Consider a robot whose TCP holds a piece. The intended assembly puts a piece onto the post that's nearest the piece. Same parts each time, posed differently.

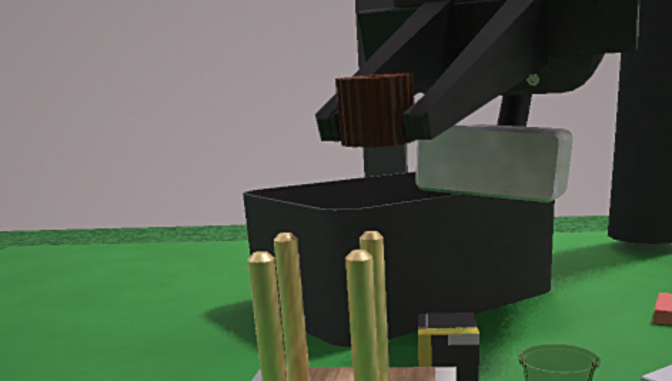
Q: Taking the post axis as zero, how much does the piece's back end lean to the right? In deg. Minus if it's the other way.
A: -1

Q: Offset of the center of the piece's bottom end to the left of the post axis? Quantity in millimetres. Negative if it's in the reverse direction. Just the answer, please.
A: -3.6

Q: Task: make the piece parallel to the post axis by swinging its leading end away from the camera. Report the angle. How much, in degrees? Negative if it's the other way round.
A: -4
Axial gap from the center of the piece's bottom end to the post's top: 26.2 mm

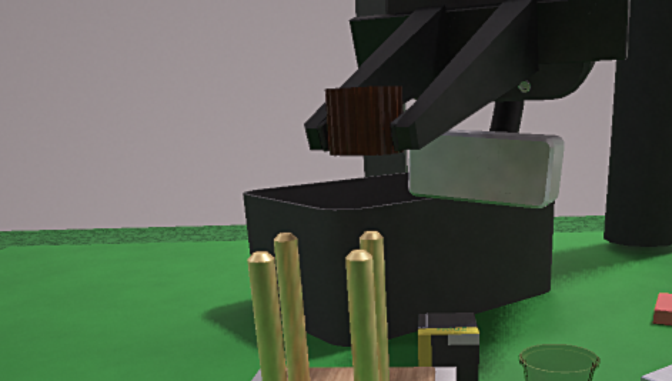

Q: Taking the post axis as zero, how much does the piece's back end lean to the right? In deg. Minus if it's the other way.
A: 0

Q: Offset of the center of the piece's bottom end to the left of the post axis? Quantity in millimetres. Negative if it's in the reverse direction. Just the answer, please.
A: 0.0

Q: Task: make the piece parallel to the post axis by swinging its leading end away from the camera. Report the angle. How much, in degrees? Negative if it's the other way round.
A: 0
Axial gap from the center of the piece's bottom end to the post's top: 23.3 mm
